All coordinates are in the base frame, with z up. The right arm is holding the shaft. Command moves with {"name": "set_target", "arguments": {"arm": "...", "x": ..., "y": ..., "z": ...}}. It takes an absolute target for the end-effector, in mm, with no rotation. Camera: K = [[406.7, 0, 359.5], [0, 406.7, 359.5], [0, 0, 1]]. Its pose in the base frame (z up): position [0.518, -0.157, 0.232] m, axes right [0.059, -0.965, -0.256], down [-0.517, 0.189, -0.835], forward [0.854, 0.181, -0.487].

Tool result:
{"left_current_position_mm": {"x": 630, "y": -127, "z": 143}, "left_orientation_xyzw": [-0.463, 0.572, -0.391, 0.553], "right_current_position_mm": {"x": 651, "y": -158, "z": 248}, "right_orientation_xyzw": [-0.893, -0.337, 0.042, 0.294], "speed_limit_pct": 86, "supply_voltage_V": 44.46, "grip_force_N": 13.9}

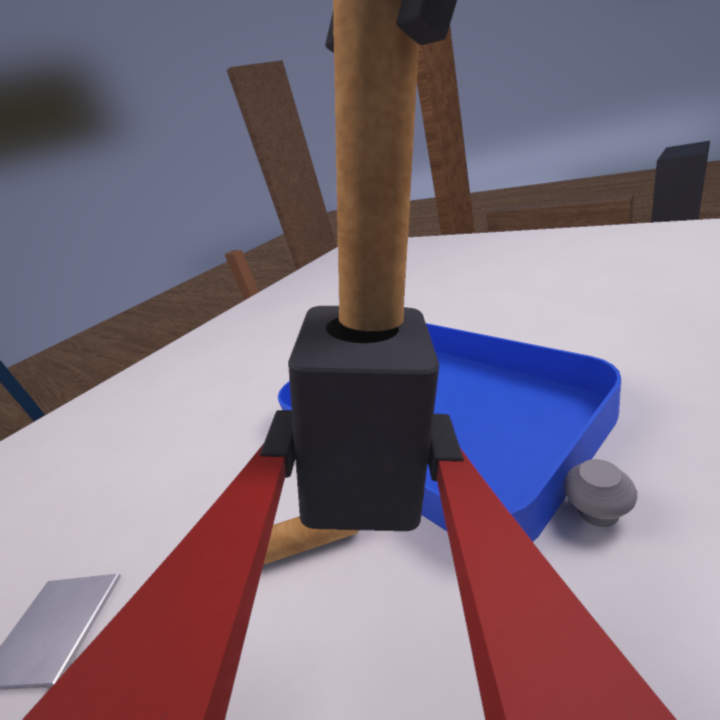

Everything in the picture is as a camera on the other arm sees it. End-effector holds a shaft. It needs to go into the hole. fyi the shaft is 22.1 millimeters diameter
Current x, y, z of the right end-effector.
{"x": 651, "y": -158, "z": 248}

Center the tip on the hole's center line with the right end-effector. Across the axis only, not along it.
{"name": "set_target", "arguments": {"arm": "right", "x": 645, "y": -155, "z": 249}}
